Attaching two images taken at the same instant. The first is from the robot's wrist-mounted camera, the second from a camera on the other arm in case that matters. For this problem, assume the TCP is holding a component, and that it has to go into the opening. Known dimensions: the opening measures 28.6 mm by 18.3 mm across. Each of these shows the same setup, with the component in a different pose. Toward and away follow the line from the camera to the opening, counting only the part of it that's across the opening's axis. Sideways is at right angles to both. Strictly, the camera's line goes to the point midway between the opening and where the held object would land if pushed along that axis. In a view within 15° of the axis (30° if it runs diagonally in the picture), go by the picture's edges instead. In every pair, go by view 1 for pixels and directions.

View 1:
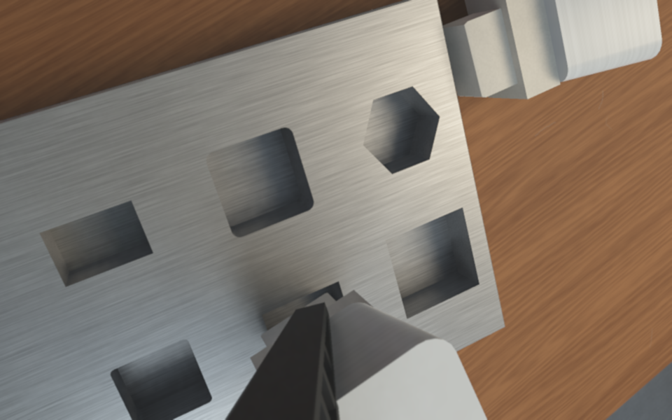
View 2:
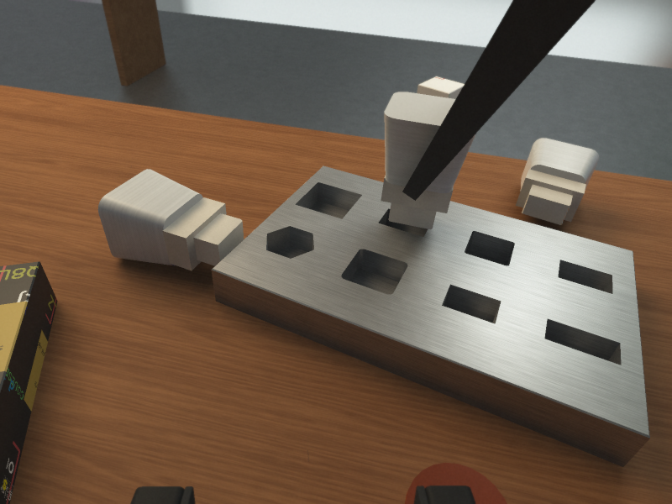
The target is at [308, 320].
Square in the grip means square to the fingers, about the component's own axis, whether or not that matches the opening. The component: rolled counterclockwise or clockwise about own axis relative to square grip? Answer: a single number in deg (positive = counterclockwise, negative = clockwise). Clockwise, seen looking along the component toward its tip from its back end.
+10
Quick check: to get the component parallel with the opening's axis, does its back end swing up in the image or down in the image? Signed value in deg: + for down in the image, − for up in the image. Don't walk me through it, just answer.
-1
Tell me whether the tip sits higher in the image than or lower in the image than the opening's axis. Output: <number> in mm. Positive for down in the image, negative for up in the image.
+1.9
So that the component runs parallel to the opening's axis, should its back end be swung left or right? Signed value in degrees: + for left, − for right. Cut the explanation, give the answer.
0
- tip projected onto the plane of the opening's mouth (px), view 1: [301, 326]

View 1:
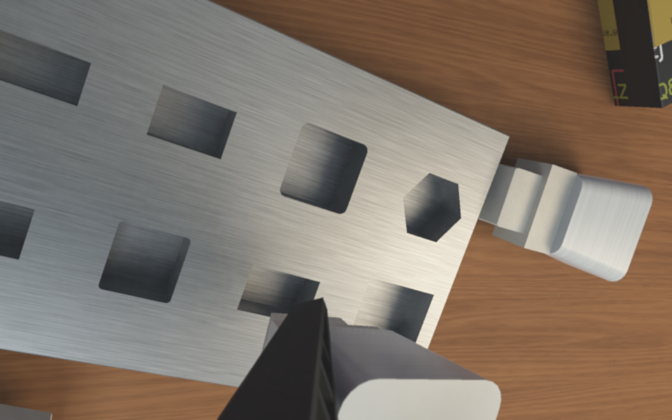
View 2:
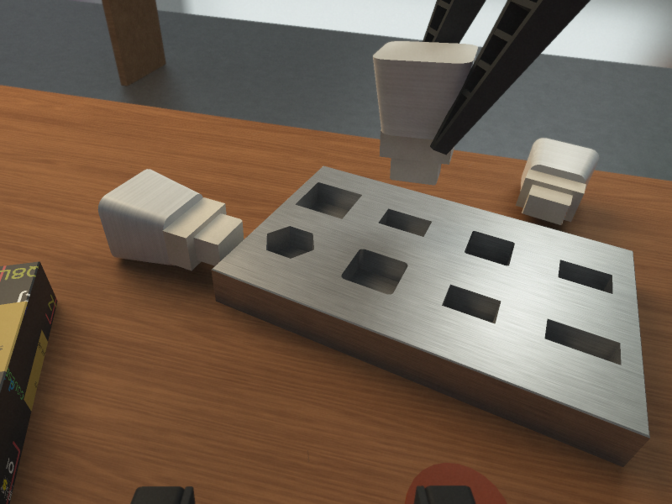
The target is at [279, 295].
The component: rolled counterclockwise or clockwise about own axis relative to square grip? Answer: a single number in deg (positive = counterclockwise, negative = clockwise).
-32
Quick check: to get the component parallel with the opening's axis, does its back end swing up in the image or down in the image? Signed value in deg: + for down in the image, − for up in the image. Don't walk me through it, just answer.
-3
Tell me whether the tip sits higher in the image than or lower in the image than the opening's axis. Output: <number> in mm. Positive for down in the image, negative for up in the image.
+3.4
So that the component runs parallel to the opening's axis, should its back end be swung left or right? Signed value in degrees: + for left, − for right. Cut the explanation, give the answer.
+5
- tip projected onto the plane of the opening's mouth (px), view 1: [276, 304]

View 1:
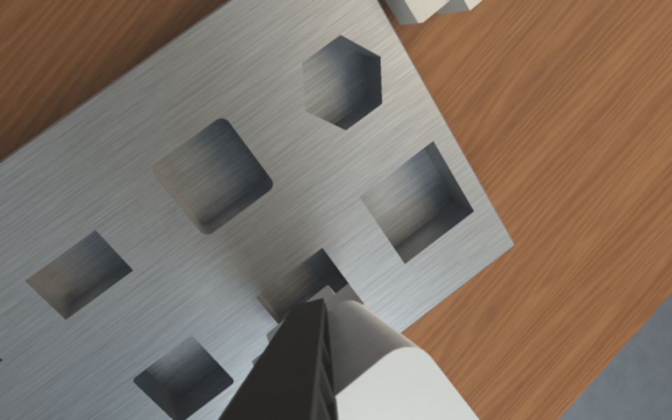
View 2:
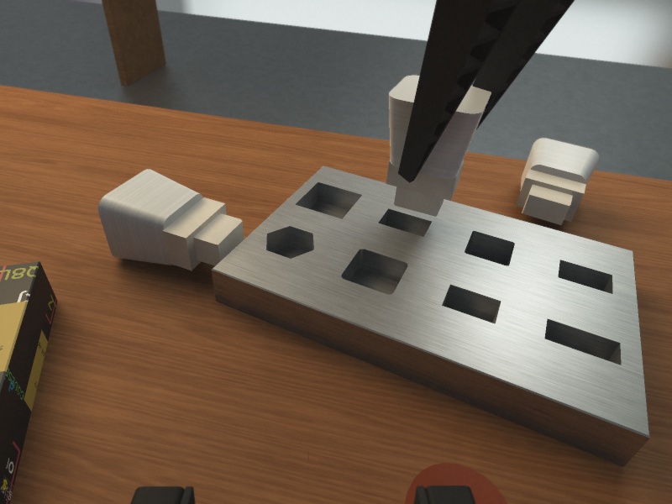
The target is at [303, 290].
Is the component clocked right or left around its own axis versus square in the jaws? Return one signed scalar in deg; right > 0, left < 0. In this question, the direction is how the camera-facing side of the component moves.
-20
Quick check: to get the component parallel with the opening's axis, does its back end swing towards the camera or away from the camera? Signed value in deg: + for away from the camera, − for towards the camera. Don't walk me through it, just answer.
0
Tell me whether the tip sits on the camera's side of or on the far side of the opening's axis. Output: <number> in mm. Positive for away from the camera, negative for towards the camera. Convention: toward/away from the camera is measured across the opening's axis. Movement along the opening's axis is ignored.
+6.6
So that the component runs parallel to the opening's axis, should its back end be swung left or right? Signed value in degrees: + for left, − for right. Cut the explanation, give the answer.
0
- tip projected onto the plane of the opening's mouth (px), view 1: [303, 310]

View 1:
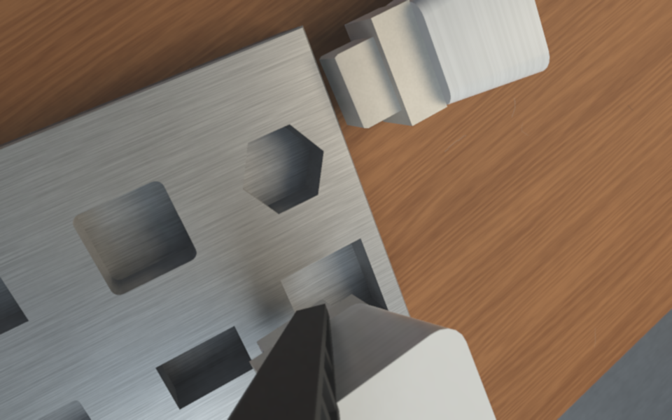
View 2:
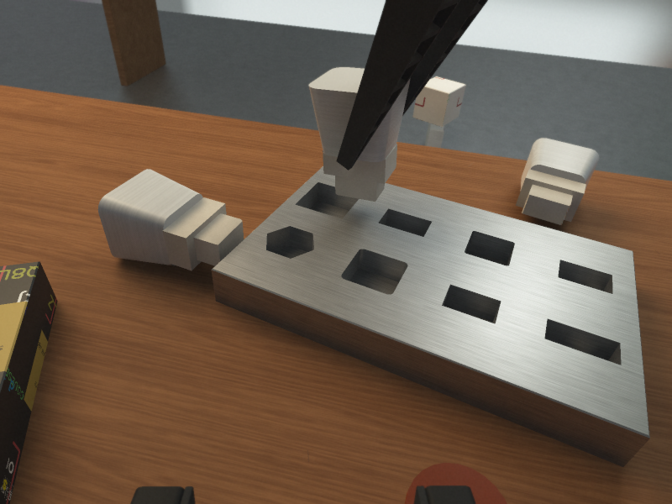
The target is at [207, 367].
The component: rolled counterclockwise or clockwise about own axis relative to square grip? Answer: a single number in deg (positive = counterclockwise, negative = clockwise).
+7
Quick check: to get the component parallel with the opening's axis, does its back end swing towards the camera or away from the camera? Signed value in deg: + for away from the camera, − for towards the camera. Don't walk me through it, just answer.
0
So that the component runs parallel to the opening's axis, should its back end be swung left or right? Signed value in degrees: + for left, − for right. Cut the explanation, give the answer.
+5
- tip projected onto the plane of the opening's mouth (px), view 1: [289, 324]

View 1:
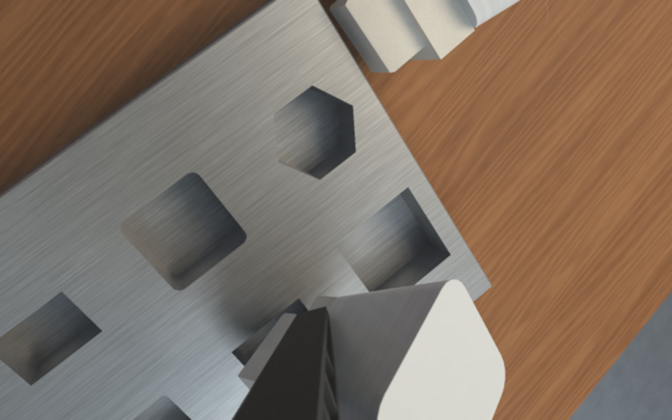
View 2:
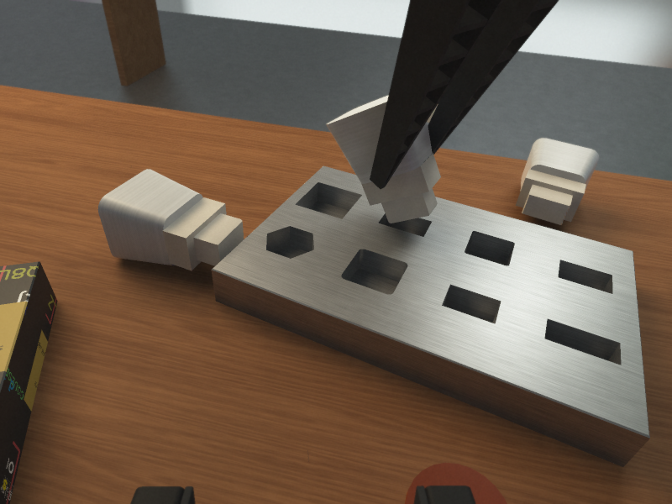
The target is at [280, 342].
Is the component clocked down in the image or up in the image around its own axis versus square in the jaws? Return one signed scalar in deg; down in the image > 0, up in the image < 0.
+16
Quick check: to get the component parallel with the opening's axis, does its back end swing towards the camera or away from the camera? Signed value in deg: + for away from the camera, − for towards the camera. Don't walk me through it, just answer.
+2
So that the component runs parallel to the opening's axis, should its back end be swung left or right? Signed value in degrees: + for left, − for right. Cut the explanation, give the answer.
+31
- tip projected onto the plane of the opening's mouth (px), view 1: [267, 347]
